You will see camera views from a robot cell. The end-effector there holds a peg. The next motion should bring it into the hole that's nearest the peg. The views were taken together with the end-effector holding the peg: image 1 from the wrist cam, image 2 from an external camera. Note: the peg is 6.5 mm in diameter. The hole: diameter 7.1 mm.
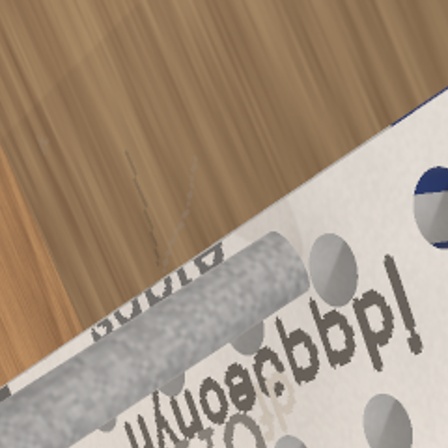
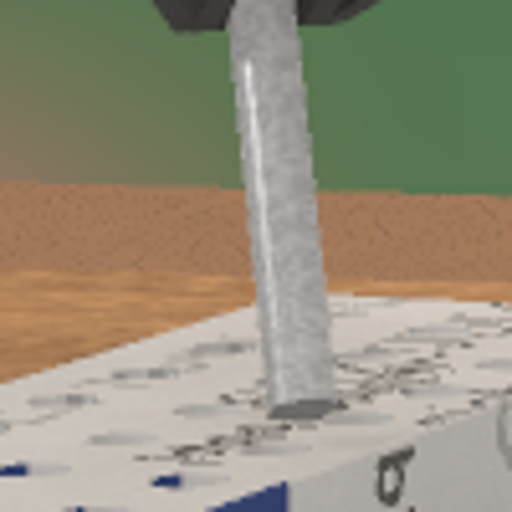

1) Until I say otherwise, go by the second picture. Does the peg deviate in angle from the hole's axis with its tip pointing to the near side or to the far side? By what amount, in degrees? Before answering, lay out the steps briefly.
If it were straight, the peg would be seen about 80° from end-on
It's seen about 107° from end-on
Its back end leans 107 - 80 = 27° to the far side, so its tip points to the near side
Answer: near side, 27°

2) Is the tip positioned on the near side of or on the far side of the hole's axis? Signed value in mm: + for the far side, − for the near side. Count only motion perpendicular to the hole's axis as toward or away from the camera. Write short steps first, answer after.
The second picture: tip at (303, 410), hole at (274, 449)
The first picture: tip at (288, 262), hole at (333, 270)
Let g be the gap along the axis, d the offset away from the second picture's camera, and s the offset to the right in the second picture
s ≈ 2.7 mm
In the second picture it looks 3.5 mm out along the axis: 0.98 g + 0.18 d = 3.5
In the first picture it looks -1.5 mm across the axis (down is positive): 0.67 d - 0.74 s = -1.5
Solving: g = 3.4 mm, d = 0.7 mm
Answer: 0.7

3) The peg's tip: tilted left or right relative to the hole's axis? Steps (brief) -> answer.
Tip at (303, 410)
30 mm back along its center line: (271, 106)
If it were straight, that would be at (294, 87)
The difference has a component of 23.4 px left
At about 10.65 px/mm, that's 23.4 / 10.65 = 2.2 mm
Its back end leans asin(2.2 / 30) = 4° that way, so its tip points right
Answer: right
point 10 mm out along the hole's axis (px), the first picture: (254, 283)
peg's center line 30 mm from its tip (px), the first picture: (30, 428)
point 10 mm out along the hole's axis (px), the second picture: (271, 341)
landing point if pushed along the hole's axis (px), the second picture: (304, 446)
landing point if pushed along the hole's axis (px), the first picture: (314, 258)
